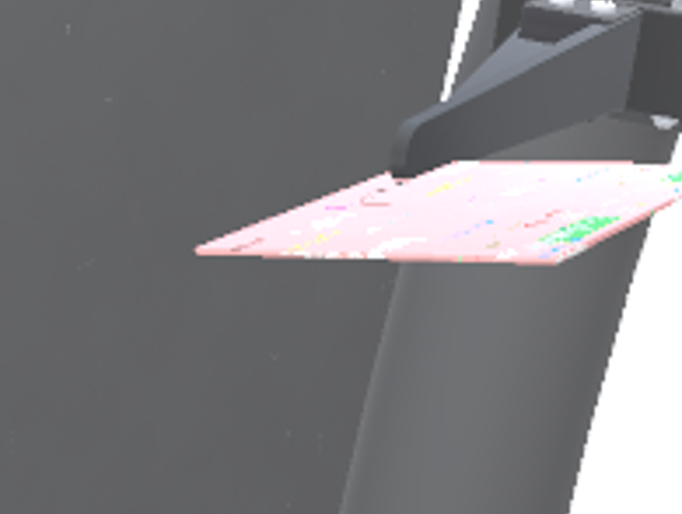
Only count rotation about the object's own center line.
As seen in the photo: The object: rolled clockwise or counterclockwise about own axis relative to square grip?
counterclockwise
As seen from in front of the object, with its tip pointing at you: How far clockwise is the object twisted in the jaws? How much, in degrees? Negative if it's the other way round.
-11
